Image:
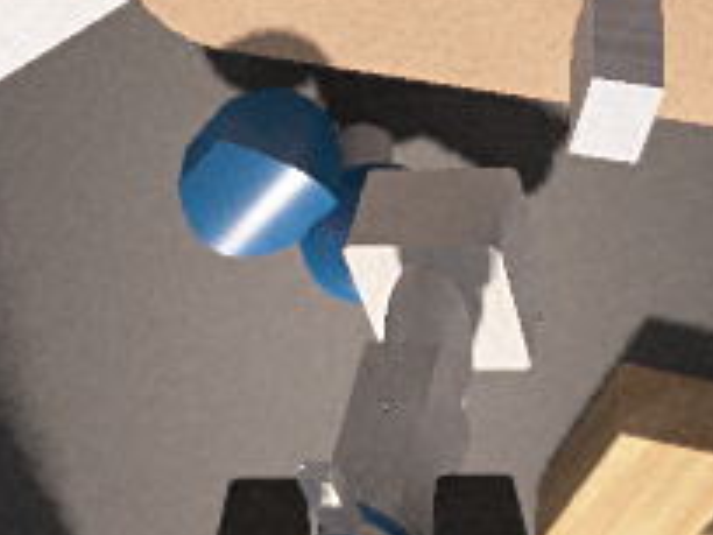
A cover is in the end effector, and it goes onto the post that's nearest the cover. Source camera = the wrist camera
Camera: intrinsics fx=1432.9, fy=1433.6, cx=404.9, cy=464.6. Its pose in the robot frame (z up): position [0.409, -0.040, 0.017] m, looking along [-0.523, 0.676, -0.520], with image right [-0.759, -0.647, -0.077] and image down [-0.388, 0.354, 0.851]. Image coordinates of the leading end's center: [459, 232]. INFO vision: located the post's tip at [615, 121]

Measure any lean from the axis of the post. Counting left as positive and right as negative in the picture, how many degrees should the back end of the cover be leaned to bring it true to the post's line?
-7.7°

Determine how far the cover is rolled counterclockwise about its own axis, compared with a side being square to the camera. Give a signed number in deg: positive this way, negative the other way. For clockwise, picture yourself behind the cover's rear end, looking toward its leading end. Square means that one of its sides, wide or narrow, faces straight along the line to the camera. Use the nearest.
21.5

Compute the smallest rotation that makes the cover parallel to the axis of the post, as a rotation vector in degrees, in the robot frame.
[5, -6, 0]
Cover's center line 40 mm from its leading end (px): [383, 532]

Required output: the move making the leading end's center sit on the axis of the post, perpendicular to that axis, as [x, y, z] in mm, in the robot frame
[-5.8, -18.4, 0.0]

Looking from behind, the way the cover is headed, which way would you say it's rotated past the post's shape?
Counterclockwise.

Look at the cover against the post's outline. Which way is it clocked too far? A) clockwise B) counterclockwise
B
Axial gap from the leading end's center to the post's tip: 8.4 mm

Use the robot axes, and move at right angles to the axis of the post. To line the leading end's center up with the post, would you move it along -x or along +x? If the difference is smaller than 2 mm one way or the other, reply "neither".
-x

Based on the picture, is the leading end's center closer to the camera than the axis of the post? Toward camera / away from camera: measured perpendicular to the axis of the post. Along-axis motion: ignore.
No

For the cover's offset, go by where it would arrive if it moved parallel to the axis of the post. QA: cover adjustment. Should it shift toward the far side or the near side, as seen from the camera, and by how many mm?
Near side, 9.4 mm

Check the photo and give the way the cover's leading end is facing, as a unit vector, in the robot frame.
[-0.11, -0.08, -0.99]
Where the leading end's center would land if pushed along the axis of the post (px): [463, 177]
